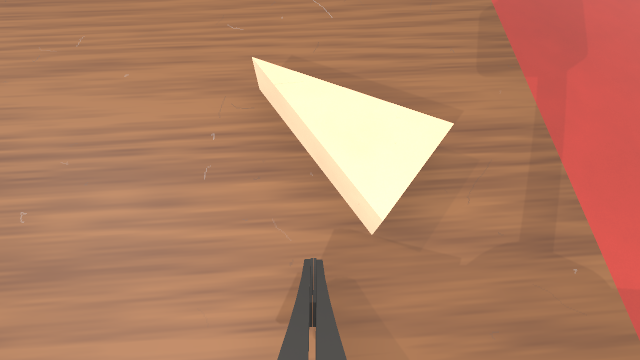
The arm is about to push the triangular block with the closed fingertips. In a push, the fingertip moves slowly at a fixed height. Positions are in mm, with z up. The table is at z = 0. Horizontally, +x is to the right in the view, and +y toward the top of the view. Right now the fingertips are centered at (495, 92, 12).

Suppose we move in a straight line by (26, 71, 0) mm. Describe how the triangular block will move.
It slides, and turns counterclockwise by about 20° (seen from above).
